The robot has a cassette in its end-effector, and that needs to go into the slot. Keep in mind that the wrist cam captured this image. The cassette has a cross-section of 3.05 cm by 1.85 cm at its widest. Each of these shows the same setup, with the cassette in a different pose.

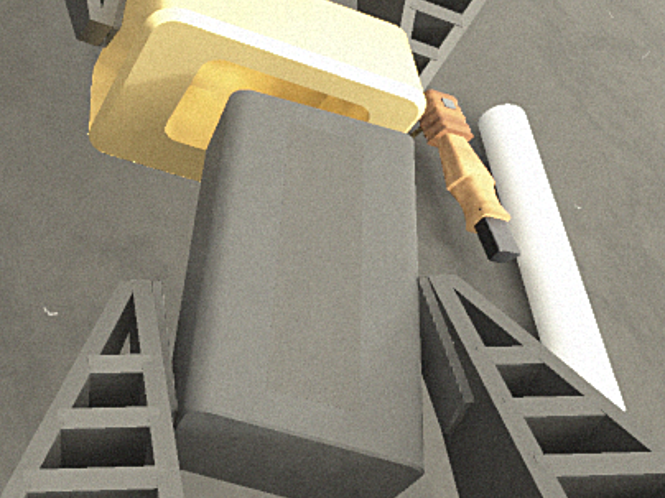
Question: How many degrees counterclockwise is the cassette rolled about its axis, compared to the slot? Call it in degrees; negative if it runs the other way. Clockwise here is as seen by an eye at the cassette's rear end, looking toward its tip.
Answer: 10

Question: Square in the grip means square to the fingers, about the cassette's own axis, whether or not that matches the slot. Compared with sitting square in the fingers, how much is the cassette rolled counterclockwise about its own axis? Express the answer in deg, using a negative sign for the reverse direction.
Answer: -8

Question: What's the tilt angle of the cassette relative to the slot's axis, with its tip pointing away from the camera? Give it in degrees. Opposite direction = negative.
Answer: -1

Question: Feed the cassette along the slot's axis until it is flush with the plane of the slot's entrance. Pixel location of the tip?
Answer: [301, 116]

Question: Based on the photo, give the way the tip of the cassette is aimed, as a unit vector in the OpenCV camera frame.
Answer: [0.19, -0.76, 0.62]

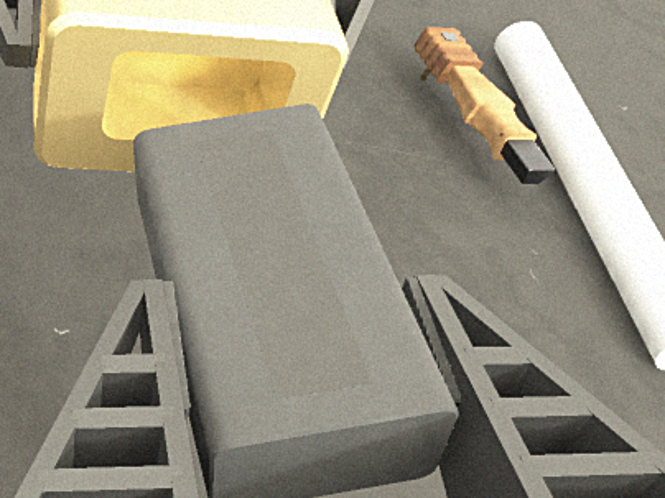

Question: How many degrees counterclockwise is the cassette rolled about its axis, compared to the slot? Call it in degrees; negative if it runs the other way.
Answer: 12

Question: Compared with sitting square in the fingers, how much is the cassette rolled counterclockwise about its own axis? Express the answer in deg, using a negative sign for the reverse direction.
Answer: 7

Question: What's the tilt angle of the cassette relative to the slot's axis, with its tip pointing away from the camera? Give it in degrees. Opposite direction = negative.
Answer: -2

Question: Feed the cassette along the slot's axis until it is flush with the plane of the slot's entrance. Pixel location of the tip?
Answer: [215, 110]

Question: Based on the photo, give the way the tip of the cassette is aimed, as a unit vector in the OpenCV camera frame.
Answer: [-0.14, -0.72, 0.68]

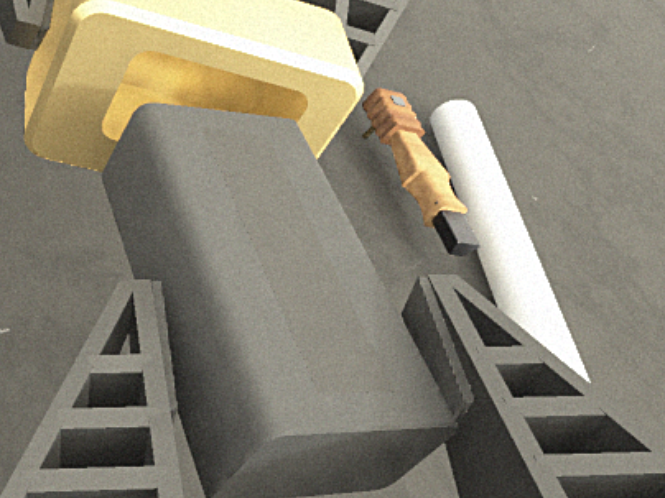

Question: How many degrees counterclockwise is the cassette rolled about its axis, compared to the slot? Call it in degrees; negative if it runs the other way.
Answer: -1

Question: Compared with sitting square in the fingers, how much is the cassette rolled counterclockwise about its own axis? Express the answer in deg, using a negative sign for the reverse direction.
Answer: -19

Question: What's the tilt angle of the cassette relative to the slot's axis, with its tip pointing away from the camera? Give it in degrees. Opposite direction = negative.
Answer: -7

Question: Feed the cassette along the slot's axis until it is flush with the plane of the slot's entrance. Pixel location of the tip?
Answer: [195, 124]

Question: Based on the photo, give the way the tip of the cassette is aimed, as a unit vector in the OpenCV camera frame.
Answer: [-0.24, -0.75, 0.62]

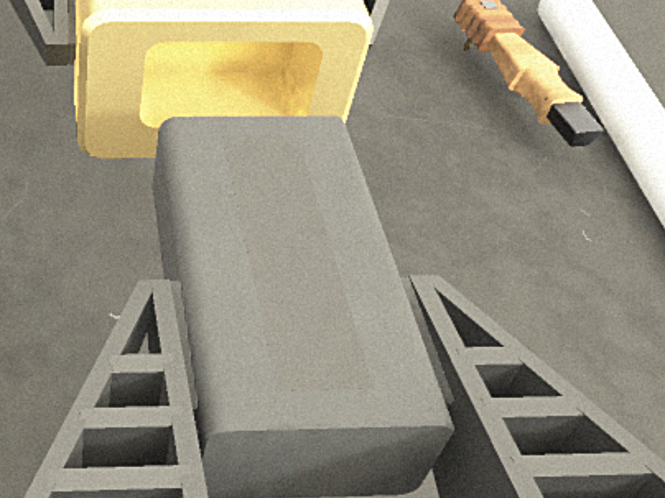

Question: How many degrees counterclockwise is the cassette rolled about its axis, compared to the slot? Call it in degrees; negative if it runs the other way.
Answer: 0

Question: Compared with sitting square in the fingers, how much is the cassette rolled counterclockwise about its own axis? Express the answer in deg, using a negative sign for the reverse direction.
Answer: 0

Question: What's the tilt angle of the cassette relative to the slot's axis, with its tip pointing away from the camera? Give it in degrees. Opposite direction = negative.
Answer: 0

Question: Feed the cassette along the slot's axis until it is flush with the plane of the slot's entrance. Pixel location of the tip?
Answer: [229, 86]

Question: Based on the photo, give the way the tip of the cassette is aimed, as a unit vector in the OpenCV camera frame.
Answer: [-0.05, -0.72, 0.69]
